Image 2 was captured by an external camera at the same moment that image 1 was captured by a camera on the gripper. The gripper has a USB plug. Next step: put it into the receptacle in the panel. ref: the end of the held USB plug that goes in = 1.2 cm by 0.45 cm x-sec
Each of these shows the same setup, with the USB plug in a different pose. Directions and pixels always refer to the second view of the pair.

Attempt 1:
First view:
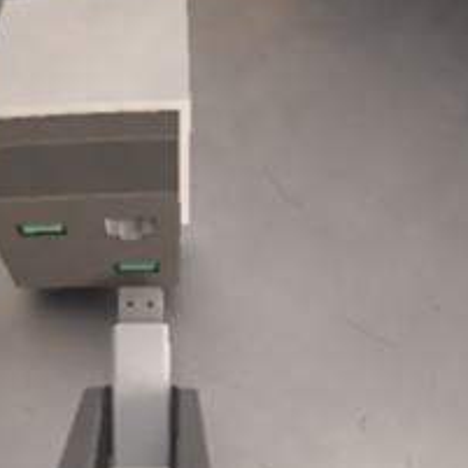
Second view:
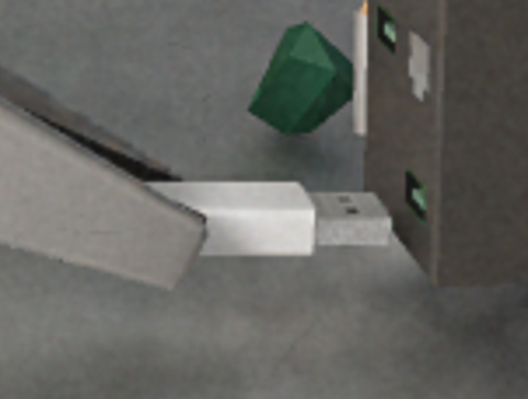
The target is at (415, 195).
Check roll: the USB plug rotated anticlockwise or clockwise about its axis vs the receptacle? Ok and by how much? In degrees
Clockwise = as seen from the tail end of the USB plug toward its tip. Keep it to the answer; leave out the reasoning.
Clockwise, 3.6°
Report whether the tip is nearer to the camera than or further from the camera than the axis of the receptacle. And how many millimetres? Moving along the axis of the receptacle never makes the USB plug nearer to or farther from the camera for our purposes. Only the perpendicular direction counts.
0 mm
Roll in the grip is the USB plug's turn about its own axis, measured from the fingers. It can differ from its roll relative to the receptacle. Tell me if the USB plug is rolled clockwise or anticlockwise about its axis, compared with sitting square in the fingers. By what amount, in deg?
Clockwise, 3.5°
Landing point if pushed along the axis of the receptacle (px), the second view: (416, 217)

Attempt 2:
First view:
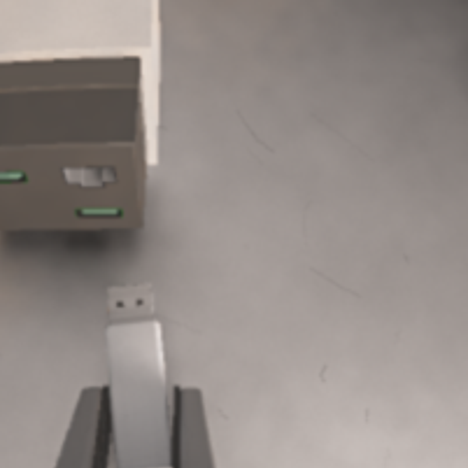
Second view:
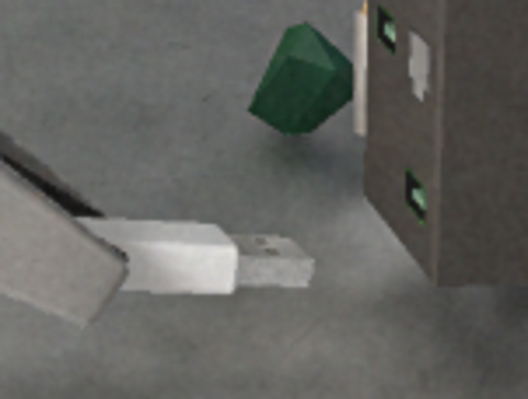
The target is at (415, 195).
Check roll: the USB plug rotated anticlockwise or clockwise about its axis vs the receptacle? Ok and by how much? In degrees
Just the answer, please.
Anticlockwise, 0.8°
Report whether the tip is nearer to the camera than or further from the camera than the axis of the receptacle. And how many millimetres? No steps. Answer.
Nearer, 6 mm
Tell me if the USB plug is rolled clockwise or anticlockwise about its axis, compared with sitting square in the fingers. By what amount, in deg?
Anticlockwise, 0.4°
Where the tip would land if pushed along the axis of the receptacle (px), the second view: (427, 256)

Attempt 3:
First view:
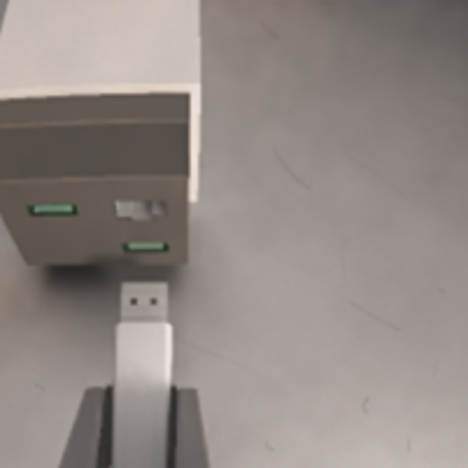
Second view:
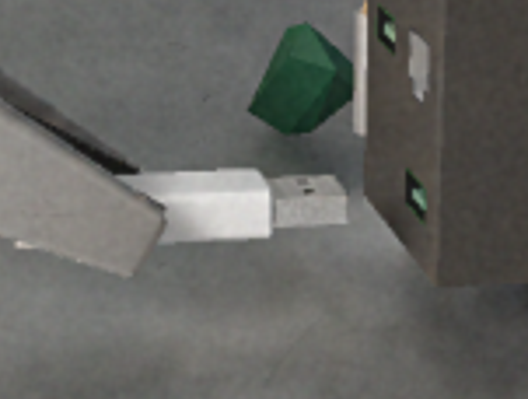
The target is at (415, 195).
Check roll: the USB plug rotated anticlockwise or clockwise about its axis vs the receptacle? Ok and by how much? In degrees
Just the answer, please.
0.0°
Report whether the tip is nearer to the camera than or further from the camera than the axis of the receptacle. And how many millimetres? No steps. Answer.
0 mm
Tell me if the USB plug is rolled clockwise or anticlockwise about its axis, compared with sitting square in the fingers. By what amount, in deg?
0.0°
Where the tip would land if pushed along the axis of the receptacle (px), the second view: (415, 195)

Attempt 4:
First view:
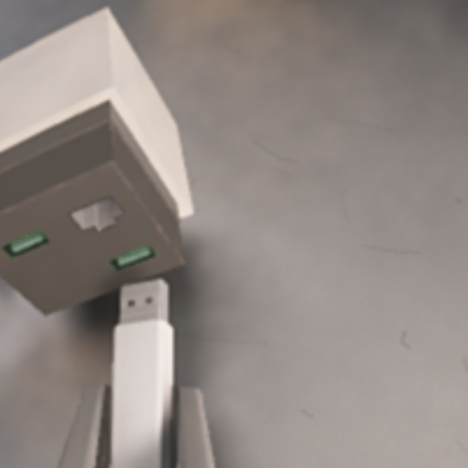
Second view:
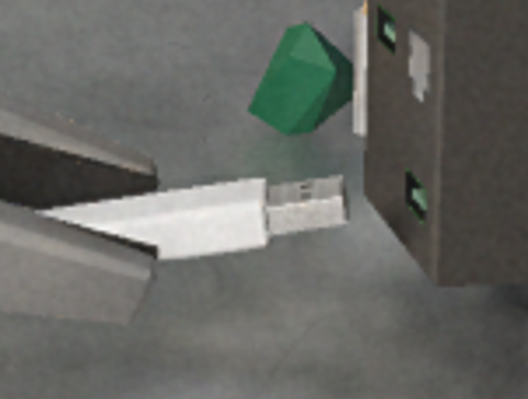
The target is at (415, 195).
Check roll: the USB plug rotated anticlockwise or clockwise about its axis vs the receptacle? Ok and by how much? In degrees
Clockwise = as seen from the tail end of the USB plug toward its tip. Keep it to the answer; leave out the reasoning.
Anticlockwise, 1.0°
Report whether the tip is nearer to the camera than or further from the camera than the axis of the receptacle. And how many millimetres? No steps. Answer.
Nearer, 3 mm
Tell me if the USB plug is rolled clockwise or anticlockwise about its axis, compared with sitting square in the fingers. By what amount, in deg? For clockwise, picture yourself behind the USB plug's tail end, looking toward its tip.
Anticlockwise, 22.9°
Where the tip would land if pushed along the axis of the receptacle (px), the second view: (420, 196)
